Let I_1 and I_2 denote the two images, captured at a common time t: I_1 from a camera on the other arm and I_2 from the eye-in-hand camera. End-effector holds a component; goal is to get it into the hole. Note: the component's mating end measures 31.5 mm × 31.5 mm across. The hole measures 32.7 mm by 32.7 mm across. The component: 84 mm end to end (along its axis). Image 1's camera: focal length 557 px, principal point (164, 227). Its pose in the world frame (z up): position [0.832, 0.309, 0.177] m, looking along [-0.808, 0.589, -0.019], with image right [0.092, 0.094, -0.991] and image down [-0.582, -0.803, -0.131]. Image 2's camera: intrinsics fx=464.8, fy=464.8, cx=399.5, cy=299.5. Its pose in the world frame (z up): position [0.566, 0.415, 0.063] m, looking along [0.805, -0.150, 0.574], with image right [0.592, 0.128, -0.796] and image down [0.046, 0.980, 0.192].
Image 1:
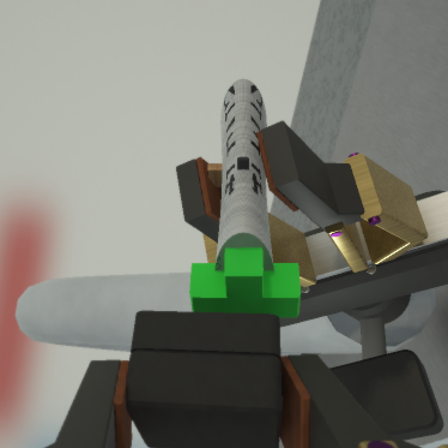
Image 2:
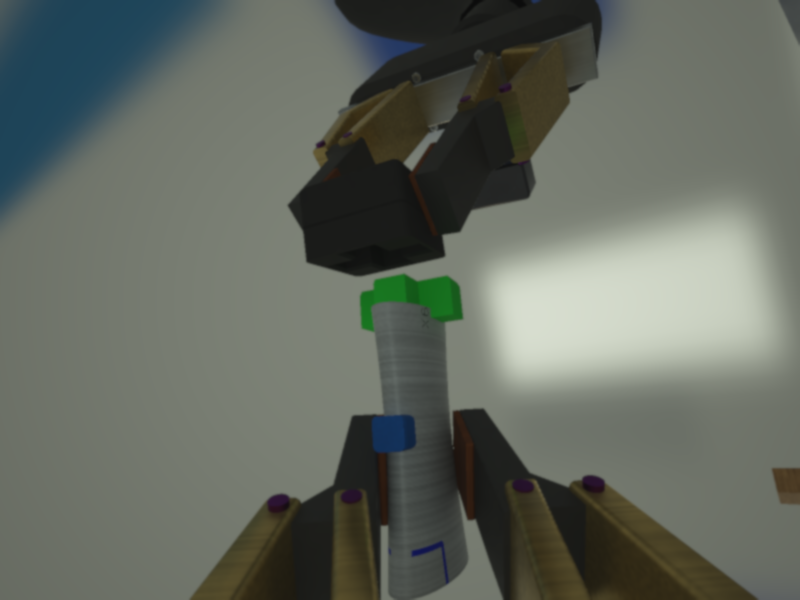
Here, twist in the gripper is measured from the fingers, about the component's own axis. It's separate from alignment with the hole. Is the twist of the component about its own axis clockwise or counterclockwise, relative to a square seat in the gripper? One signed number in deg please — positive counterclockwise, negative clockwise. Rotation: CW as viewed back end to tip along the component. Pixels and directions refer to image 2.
+25.7
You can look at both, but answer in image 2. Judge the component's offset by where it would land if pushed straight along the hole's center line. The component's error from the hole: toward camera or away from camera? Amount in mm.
Toward camera, 4 mm.
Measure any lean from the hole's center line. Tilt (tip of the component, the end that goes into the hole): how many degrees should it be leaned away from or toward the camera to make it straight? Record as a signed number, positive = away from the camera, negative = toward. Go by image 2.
-5.0°
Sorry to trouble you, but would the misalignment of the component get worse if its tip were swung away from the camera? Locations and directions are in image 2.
Yes
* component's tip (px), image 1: (244, 307)
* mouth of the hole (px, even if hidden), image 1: (210, 343)
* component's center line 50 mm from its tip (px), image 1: (244, 188)
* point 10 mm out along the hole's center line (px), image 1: (212, 311)
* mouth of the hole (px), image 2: (379, 259)
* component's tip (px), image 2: (409, 287)
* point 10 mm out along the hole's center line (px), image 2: (383, 287)
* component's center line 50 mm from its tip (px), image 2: (421, 445)
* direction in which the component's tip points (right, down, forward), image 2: [-0.07, -0.97, 0.24]
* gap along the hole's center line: 12 mm
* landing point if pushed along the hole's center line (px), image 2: (404, 252)
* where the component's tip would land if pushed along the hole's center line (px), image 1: (244, 345)
